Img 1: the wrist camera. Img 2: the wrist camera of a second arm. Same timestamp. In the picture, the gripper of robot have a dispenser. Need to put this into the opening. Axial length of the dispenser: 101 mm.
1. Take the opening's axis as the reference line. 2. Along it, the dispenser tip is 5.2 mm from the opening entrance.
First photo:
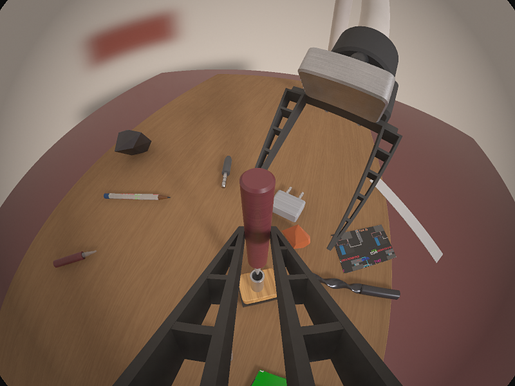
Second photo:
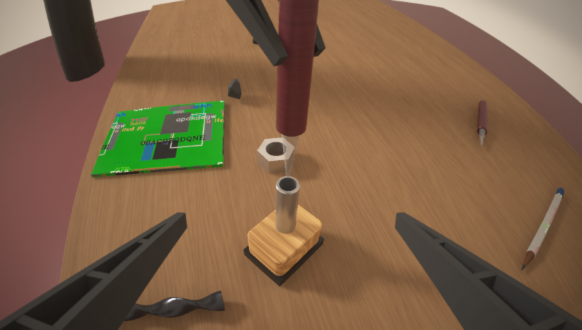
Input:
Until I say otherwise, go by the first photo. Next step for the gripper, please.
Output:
It's lined up and straight, so push it straight in.
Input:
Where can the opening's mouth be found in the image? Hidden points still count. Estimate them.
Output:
[257, 275]
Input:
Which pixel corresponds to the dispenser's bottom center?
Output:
[257, 273]
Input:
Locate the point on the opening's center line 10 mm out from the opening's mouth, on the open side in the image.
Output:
[257, 271]
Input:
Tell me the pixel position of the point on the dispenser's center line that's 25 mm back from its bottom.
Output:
[257, 262]
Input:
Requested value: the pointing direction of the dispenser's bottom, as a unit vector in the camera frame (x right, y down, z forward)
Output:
[0.00, 0.66, 0.75]
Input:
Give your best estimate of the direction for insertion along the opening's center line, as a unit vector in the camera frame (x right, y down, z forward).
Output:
[0.00, 0.66, 0.75]
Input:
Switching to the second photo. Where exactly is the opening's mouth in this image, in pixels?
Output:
[288, 184]
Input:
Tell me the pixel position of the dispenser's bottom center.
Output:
[287, 176]
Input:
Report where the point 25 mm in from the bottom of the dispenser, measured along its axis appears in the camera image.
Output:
[290, 135]
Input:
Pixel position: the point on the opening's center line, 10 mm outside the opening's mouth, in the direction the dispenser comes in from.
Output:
[288, 169]
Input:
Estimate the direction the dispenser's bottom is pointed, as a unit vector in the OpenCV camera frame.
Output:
[-0.05, 0.70, 0.71]
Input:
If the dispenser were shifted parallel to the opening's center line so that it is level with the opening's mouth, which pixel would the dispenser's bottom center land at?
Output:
[287, 184]
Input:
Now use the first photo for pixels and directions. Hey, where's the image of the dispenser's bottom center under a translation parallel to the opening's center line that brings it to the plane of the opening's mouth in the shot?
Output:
[257, 275]
